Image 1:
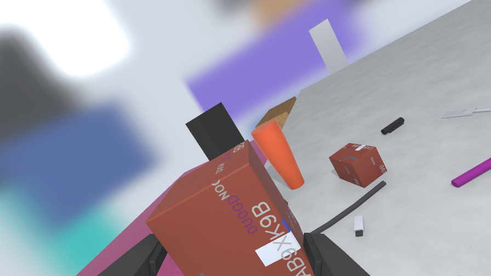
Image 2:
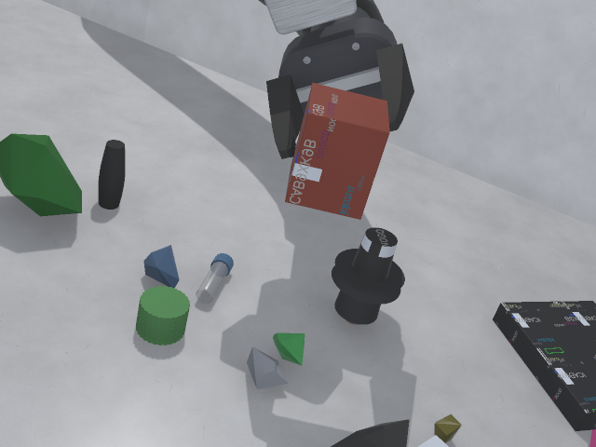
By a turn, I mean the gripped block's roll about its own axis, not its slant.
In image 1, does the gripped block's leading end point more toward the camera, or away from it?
away
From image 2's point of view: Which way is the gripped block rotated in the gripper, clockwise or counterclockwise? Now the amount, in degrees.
clockwise, 31°
